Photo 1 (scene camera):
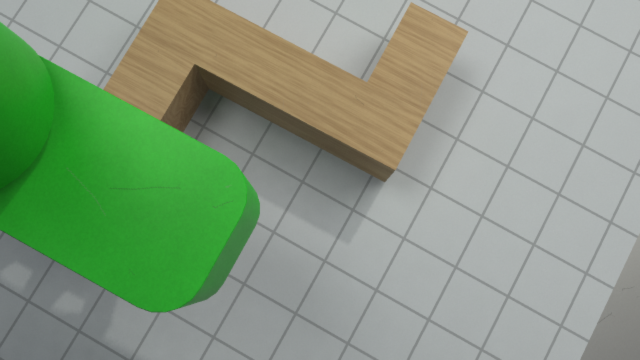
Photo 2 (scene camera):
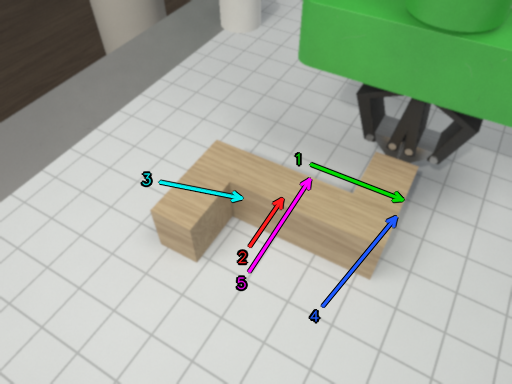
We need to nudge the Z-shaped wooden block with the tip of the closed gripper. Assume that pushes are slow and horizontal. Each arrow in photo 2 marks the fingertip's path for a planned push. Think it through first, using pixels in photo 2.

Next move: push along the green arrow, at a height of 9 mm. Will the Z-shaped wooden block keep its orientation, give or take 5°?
Center of mass: (288, 205)
Path: (311, 164) to (402, 199)
Looking along the push, its line passes 46 mm left of the center of mass.
Pushing on the left turns it clockwise.
Answer: No.
